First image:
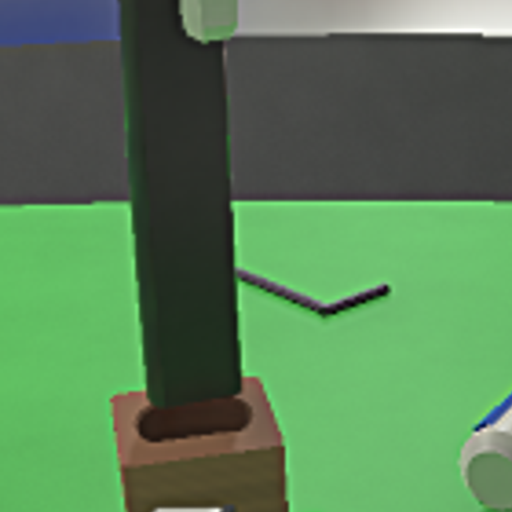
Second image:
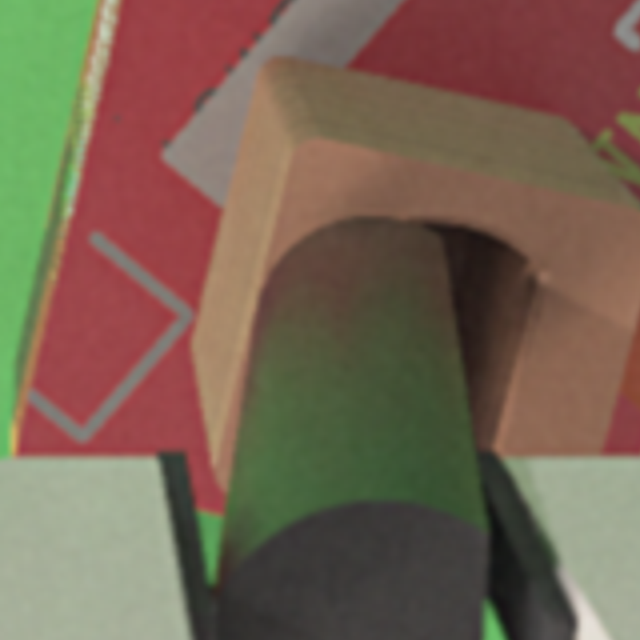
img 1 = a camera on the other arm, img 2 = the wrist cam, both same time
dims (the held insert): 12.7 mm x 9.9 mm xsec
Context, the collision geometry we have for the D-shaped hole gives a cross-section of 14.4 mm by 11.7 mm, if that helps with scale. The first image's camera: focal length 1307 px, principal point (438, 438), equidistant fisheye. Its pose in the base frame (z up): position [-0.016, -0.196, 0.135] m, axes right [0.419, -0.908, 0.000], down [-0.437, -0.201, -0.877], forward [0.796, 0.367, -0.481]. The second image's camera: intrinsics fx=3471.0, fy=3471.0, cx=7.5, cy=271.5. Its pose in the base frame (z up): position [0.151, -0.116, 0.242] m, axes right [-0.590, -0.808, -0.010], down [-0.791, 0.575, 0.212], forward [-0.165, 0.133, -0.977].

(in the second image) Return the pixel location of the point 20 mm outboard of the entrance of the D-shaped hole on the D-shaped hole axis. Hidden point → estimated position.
(480, 451)
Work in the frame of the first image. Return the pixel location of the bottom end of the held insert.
(194, 392)
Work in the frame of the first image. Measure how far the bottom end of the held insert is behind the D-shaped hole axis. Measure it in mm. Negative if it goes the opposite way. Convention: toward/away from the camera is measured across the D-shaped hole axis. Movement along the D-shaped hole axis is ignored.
+4
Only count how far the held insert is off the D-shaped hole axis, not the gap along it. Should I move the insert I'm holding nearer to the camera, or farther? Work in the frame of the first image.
I should move it nearer.
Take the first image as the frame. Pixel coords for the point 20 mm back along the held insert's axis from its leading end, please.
(183, 242)
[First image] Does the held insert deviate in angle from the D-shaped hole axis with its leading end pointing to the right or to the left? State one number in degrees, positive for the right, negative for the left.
-1
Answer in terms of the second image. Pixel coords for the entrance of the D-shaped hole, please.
(435, 354)
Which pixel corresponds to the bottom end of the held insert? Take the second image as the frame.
(371, 332)
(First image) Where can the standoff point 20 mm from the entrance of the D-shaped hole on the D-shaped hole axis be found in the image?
(179, 271)
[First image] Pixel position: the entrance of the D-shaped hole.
(193, 418)
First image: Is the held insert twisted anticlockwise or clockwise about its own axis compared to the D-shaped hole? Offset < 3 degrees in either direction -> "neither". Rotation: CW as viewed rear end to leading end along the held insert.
Anticlockwise
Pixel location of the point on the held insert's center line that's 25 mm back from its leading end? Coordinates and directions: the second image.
(374, 432)
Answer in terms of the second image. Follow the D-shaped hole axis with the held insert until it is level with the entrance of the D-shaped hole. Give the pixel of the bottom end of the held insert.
(368, 324)
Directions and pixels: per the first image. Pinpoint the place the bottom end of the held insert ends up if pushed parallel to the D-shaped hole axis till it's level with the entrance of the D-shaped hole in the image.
(195, 404)
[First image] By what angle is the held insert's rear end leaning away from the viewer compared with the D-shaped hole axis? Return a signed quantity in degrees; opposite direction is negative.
+6
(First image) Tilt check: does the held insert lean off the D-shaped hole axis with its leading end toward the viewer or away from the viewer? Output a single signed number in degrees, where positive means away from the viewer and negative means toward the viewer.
-6
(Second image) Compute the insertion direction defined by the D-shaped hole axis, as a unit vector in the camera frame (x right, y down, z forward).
[0.01, -0.21, 0.98]
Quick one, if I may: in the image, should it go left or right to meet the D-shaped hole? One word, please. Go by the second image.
right
